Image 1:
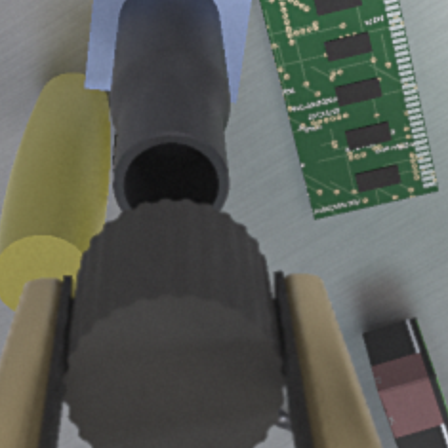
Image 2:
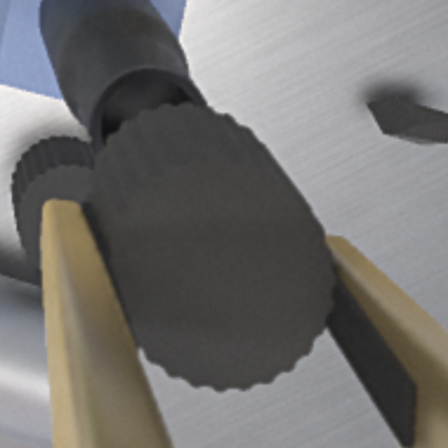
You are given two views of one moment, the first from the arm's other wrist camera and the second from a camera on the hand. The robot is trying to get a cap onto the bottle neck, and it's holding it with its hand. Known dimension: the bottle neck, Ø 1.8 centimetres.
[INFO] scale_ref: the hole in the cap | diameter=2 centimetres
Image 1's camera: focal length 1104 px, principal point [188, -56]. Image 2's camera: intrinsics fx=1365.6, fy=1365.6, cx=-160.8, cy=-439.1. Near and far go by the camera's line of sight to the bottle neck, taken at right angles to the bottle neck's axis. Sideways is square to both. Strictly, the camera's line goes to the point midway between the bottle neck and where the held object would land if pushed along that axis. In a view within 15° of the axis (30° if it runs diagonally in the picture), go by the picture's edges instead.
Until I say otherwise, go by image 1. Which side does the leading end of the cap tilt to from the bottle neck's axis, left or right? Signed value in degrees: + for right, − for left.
0
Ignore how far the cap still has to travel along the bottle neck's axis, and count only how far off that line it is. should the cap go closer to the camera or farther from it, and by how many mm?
farther from the camera, 0.9 mm
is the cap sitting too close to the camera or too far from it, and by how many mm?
too close to the camera, 0.9 mm
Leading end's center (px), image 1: [173, 284]
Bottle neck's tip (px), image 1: [171, 185]
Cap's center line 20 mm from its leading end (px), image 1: [174, 388]
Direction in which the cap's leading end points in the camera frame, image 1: [-0.02, -0.30, 0.95]
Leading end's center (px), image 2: [186, 205]
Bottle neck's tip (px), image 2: [151, 129]
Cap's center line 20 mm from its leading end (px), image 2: [220, 272]
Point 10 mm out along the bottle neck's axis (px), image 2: [163, 152]
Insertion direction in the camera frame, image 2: [0.06, 0.09, 0.99]
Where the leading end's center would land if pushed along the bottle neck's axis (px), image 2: [150, 135]
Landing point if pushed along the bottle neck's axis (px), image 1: [171, 180]
